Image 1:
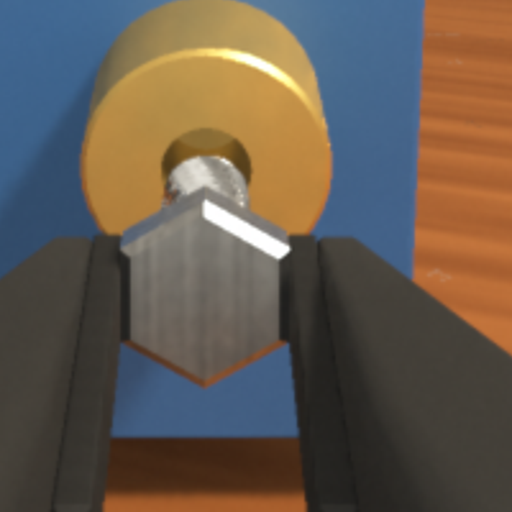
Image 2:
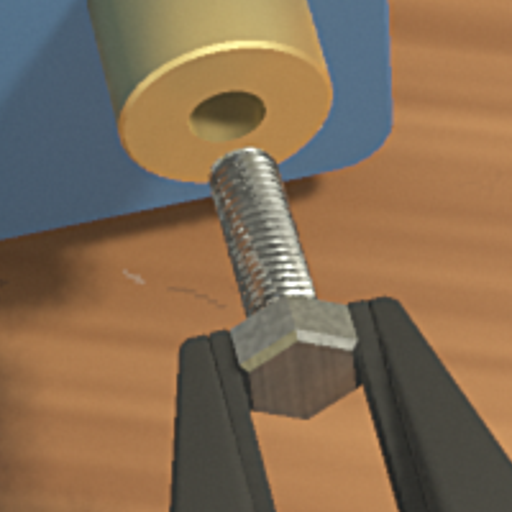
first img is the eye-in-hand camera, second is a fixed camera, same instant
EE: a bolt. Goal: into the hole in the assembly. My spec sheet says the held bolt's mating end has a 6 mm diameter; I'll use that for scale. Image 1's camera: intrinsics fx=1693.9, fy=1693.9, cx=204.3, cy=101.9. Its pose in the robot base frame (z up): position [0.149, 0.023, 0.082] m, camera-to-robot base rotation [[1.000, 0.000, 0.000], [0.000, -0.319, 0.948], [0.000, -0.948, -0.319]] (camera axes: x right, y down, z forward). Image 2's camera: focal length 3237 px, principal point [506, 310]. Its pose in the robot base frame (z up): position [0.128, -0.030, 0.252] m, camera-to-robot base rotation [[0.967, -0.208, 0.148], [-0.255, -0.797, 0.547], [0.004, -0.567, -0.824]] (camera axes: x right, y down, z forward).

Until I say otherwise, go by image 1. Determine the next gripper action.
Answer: Swing the bolt's rear end 8° away from the camera, pivoting on its tip. Move the bolt 0.07 cm away from the camera. Then push it straight in.
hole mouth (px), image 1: [206, 171]
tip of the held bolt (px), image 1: [205, 195]
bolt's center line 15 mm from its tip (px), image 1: [205, 255]
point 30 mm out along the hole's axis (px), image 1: [206, 363]
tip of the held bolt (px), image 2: [242, 171]
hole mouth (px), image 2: [227, 116]
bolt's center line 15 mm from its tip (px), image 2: [279, 300]
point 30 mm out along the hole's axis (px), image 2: [306, 407]
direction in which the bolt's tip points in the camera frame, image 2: [-0.25, -0.71, 0.66]
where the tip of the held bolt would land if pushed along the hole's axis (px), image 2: [226, 111]
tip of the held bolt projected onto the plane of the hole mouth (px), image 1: [205, 162]
